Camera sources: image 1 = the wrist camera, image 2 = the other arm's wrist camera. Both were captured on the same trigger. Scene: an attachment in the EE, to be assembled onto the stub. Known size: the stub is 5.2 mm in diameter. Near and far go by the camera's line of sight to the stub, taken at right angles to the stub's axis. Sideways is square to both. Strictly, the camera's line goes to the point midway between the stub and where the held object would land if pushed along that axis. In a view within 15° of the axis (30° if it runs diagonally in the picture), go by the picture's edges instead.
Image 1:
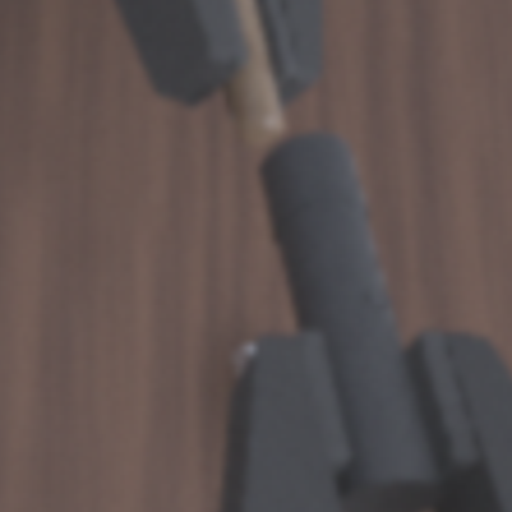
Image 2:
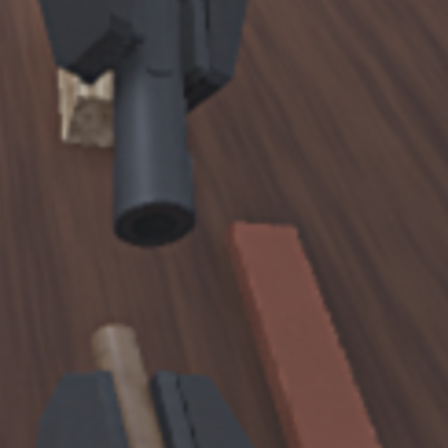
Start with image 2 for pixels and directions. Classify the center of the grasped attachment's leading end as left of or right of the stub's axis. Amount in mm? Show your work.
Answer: Leading end at [154, 226], stub at [111, 333]
Gap along the axis ≈ 10.2 mm
Pushed straight on, it lands at [172, 289]
Its miss has a component of 70.1 px right
Scale that way ≈ 8.86 px/mm
Offset = 70.1 / 8.86 = 7.9 mm
So: right, 7.9 mm
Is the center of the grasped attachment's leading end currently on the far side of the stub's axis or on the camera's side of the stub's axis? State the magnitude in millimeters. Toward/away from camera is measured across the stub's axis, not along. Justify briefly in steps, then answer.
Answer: Image 2: leading end at [154, 226], stub at [111, 333]
Image 1: leading end at [304, 161], stub at [261, 135]
Let g be the gap along the axis, d the offset away from image 2's camera, and s the offset to the right in image 2
s ≈ 7.9 mm
In image 2 it looks 11.9 mm out along the axis: 0.83 g - 0.56 d + 0.02 s = 11.9
In image 1 it looks 3.6 mm across the axis (right is positive): -0.96 d - 0.27 s = 3.6
Solving: g = 10.1 mm, d = -6.0 mm
So: camera's side, 6.0 mm
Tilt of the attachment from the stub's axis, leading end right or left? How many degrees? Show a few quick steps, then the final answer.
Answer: Leading end at [154, 226]
30 mm back along its center line: [145, 51]
If it were straight, that would be at [108, 70]
The difference has a component of 40.5 px right
At about 7.93 px/mm, that's 40.5 / 7.93 = 5.1 mm
Its back end leans asin(5.1 / 30) = 10° that way, so its leading end points left
So: left, 10°
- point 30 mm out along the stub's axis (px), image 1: [313, 361]
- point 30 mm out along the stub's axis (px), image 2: [71, 167]
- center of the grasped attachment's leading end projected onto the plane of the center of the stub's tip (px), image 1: [285, 85]
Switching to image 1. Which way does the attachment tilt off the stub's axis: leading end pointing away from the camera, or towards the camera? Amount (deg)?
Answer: away, 10°
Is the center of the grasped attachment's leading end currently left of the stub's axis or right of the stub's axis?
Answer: right
